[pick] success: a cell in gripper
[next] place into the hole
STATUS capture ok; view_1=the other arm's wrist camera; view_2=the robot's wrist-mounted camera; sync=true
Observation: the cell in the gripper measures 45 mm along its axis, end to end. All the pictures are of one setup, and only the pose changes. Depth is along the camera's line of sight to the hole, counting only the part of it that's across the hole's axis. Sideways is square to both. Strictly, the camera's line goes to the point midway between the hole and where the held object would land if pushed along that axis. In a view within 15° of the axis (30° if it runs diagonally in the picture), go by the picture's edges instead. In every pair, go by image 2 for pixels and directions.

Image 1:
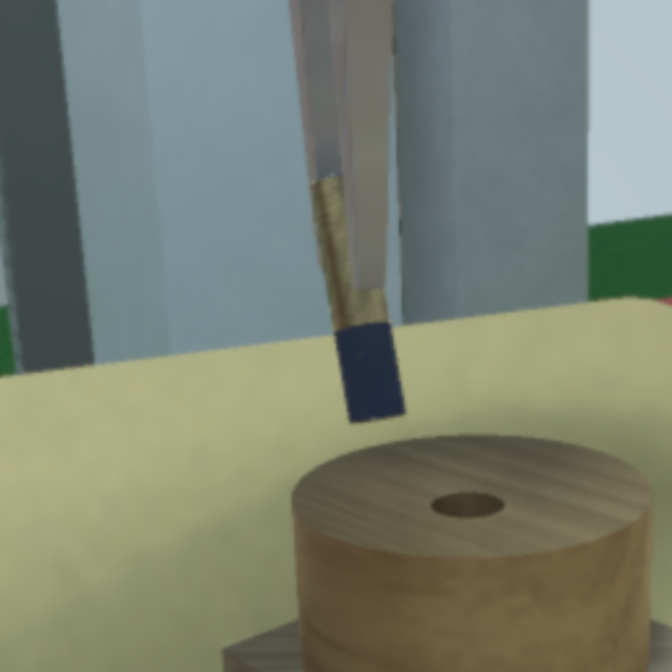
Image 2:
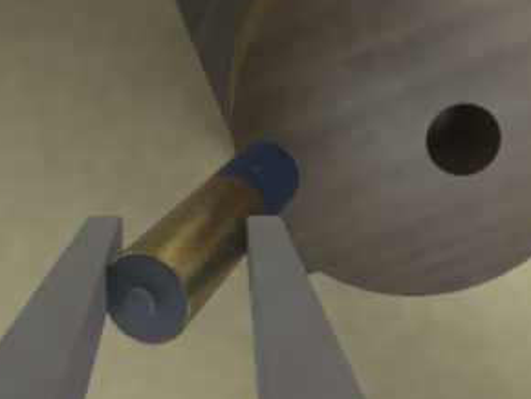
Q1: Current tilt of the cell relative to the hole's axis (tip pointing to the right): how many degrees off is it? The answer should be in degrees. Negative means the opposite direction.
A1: 18

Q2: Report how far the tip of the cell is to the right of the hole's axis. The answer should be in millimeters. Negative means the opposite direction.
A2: -29
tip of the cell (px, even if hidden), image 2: (266, 174)
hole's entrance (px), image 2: (463, 139)
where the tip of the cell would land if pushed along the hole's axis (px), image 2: (264, 162)
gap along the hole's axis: 6 mm

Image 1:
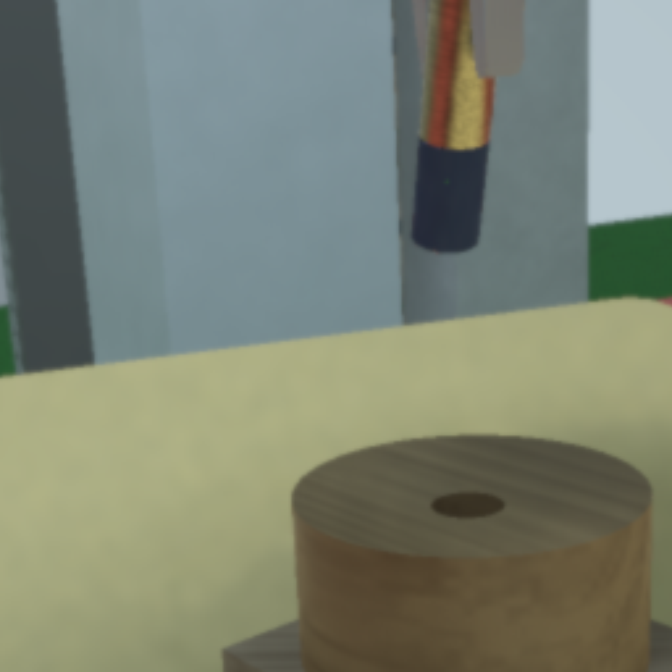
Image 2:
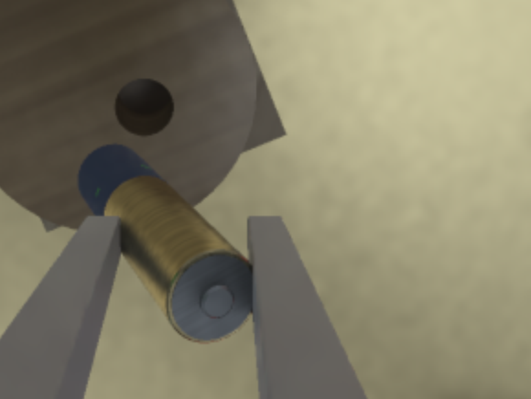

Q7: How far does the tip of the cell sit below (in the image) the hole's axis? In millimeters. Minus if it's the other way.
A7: 1

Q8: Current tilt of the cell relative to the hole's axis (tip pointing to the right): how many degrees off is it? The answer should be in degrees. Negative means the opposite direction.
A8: -17

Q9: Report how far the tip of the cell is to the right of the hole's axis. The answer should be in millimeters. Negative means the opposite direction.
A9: -5
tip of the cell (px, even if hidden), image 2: (110, 176)
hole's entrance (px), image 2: (144, 107)
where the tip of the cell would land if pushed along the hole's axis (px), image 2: (121, 112)
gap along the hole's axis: 42 mm

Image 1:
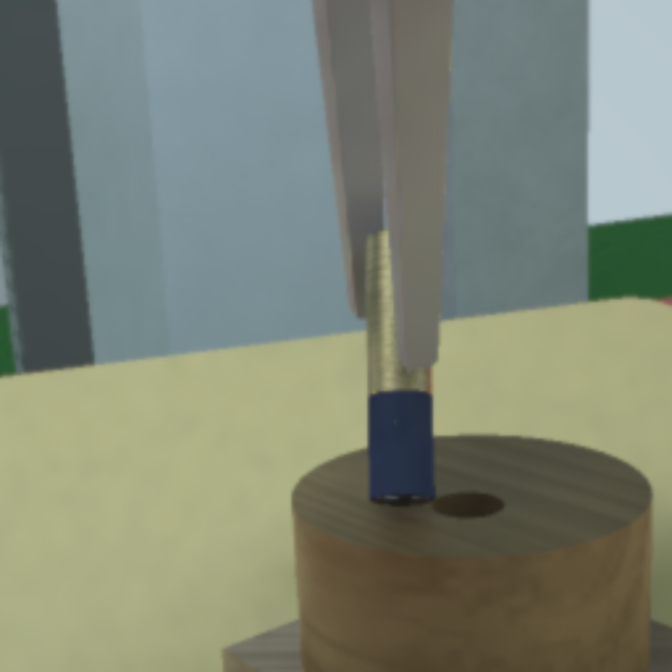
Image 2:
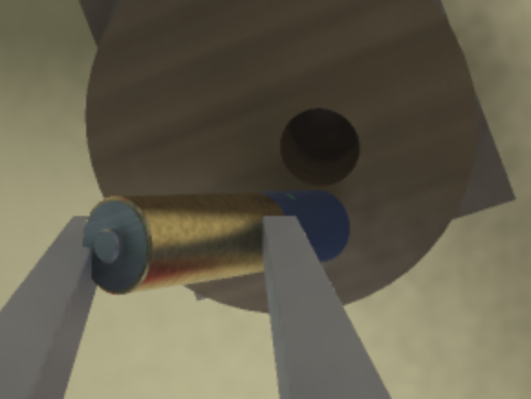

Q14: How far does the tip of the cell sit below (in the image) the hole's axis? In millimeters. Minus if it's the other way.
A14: 11

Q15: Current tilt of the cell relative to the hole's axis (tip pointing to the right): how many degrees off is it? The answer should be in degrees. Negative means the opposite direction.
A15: 27

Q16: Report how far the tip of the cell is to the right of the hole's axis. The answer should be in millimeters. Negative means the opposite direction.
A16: 0

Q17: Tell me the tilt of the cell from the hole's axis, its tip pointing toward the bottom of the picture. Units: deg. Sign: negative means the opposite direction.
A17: 11
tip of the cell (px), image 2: (319, 225)
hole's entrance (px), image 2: (319, 147)
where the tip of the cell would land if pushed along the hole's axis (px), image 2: (320, 220)
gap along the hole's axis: 2 mm

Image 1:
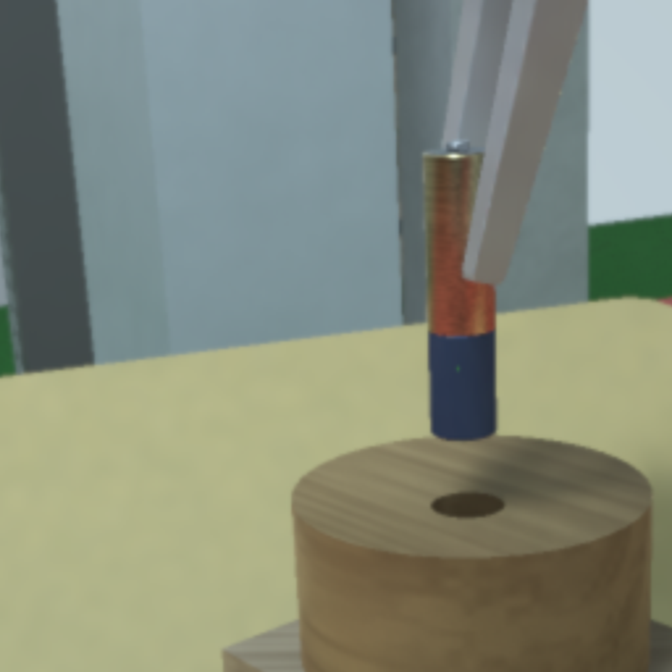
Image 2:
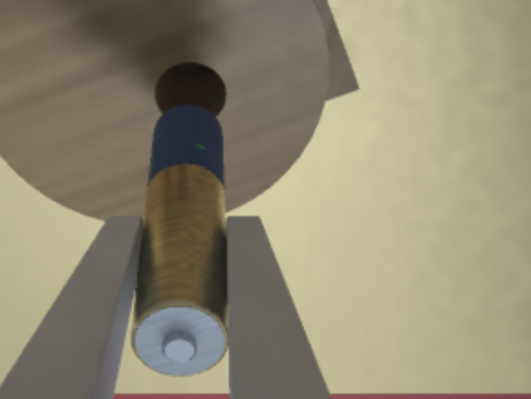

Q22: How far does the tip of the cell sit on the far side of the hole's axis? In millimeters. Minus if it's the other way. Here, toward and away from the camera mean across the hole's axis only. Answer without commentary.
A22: 0

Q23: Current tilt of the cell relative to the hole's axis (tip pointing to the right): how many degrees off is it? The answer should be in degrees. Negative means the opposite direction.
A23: 0

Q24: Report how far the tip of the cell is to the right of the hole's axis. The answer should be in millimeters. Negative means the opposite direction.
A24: 0

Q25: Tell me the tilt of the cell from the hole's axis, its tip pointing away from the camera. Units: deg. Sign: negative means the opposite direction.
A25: 0
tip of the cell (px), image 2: (188, 134)
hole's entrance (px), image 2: (190, 94)
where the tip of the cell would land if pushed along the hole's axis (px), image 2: (189, 96)
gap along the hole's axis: 12 mm

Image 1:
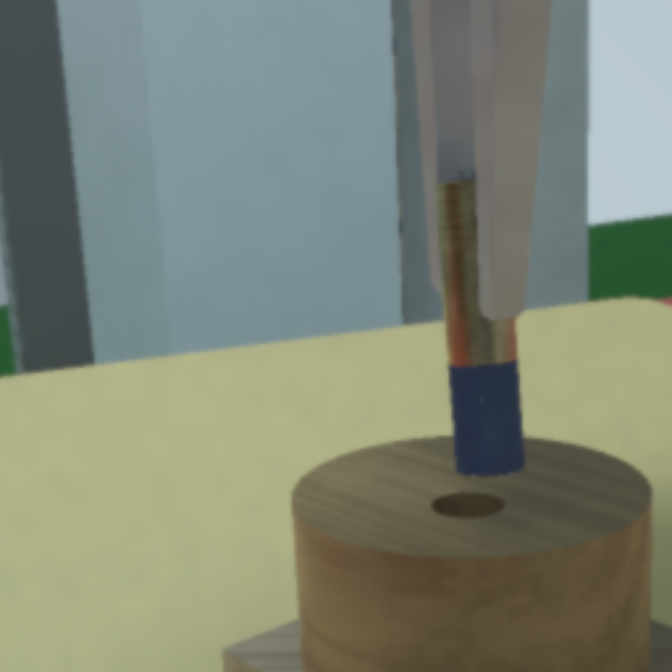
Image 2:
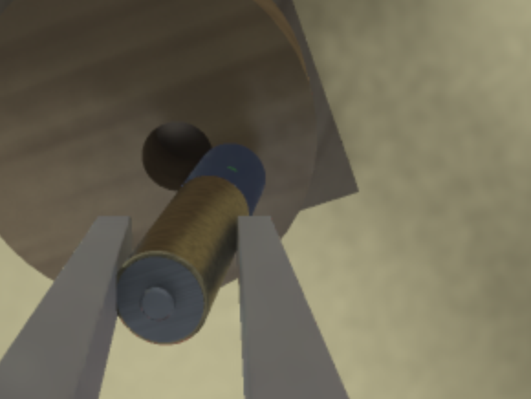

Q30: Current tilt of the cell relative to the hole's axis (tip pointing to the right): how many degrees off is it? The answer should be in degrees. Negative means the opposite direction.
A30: 7

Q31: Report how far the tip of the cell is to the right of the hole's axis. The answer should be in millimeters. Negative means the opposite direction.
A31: 9
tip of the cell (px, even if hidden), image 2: (232, 175)
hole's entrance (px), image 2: (177, 156)
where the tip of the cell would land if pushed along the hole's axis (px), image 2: (234, 159)
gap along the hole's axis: 9 mm
